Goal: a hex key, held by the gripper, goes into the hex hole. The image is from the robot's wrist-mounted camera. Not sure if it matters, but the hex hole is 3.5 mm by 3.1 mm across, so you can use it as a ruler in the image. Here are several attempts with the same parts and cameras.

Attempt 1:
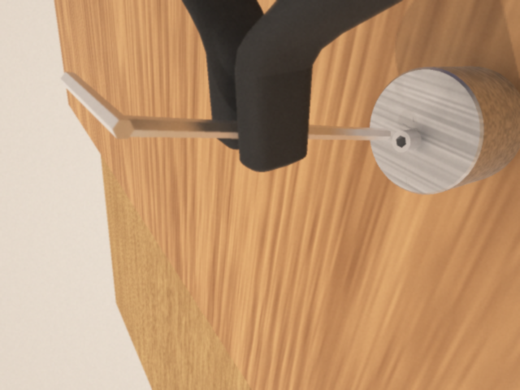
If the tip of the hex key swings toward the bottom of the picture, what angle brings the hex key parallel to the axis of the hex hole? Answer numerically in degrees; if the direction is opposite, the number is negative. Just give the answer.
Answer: -6
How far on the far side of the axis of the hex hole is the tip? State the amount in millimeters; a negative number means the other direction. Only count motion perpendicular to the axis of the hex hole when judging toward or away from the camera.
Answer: 0.5
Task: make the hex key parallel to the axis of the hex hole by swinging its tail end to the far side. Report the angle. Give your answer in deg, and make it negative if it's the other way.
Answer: 9

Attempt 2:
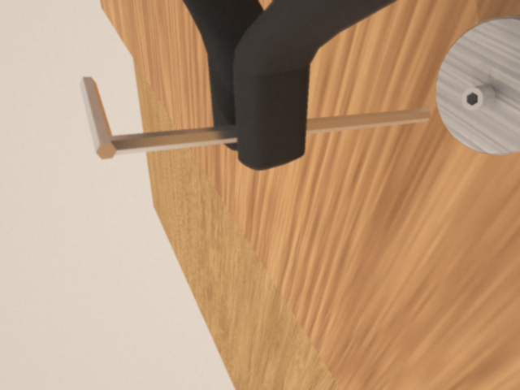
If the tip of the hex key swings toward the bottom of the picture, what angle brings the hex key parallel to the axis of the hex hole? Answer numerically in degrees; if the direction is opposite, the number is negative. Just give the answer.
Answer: -6
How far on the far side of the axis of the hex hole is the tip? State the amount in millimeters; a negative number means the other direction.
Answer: -0.9
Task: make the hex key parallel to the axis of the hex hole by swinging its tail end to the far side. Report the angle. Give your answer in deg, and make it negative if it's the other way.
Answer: 0

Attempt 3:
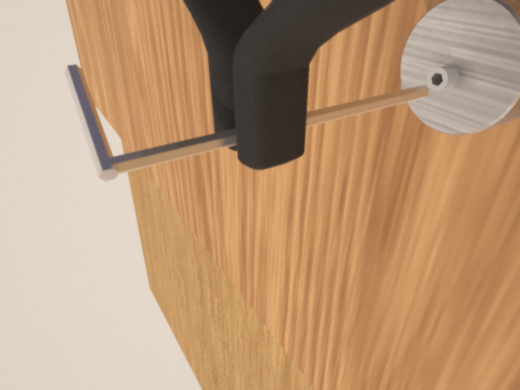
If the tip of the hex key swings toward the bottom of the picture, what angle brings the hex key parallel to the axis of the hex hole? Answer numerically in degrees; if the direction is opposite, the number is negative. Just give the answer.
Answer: 1
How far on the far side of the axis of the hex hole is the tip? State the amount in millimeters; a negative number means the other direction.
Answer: -4.4
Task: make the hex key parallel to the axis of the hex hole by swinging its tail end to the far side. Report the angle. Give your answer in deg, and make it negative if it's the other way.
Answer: -5

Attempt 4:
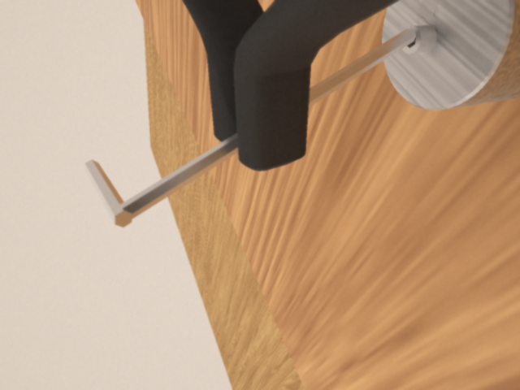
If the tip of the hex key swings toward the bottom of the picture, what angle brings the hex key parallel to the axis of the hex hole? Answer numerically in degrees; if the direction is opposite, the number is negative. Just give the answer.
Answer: 21
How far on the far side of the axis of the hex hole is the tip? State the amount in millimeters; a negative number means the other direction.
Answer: -0.9

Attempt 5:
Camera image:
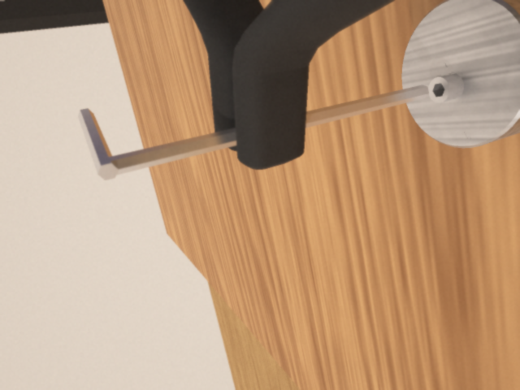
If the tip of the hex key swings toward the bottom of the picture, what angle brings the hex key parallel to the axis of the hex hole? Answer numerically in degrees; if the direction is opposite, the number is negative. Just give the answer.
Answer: 0
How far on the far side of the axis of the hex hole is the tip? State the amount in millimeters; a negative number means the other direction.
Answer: 1.3
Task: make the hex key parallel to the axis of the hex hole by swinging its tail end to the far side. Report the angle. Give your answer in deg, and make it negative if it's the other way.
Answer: 1

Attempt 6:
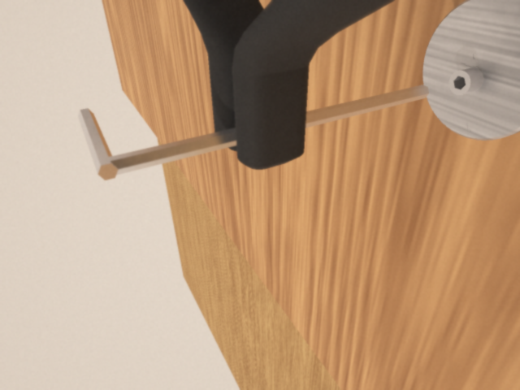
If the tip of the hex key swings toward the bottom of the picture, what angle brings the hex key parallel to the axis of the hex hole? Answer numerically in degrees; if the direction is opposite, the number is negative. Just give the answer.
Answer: 0
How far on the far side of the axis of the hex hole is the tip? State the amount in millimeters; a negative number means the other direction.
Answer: 0.0
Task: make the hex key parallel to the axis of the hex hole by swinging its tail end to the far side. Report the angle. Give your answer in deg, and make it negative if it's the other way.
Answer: 0

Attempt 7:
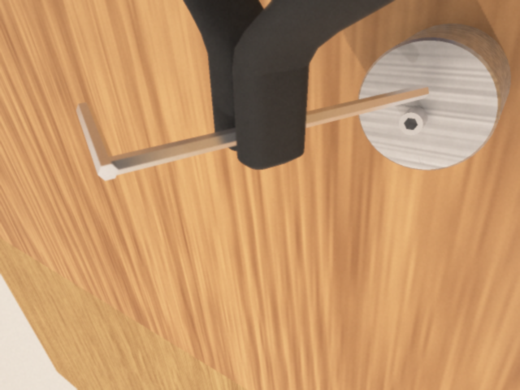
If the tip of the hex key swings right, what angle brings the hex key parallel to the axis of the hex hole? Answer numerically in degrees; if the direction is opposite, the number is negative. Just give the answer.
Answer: -28
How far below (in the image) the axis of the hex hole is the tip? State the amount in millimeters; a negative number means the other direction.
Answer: -9.3

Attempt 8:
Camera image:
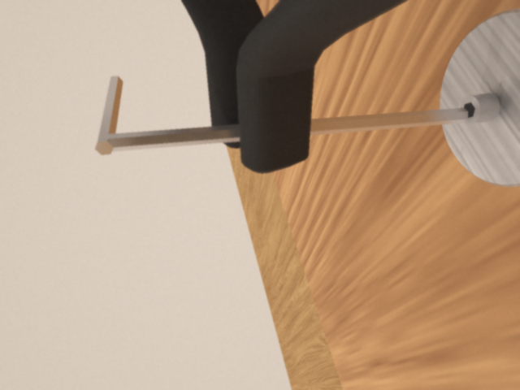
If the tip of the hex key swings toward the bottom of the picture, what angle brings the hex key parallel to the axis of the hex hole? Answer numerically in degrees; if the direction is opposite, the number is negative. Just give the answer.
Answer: -3
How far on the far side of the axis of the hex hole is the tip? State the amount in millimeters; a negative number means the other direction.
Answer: 1.1
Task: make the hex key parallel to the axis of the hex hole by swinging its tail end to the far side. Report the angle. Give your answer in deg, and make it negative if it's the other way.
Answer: -3
